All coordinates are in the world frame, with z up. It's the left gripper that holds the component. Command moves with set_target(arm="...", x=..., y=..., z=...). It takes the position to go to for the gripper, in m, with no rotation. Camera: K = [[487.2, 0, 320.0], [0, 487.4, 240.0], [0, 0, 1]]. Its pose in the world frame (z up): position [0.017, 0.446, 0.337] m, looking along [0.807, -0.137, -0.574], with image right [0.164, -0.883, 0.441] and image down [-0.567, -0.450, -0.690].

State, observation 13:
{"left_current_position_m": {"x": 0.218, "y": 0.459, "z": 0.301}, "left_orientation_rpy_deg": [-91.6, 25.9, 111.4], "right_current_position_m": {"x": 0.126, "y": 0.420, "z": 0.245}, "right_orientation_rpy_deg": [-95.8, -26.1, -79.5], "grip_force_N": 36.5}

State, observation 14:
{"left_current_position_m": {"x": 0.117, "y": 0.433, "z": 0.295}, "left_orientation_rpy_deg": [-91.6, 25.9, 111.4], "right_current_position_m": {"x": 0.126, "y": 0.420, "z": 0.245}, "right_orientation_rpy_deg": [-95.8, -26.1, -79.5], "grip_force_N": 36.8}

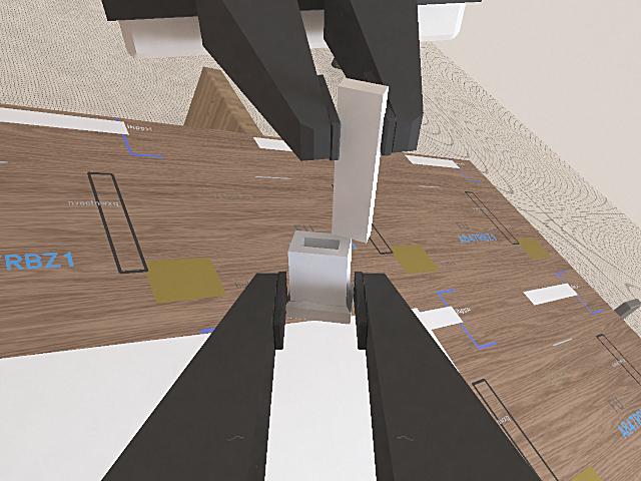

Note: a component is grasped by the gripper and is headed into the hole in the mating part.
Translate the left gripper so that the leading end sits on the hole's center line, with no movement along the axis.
set_target(arm="left", x=0.114, y=0.440, z=0.291)
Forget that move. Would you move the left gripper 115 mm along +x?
set_target(arm="left", x=0.232, y=0.433, z=0.295)
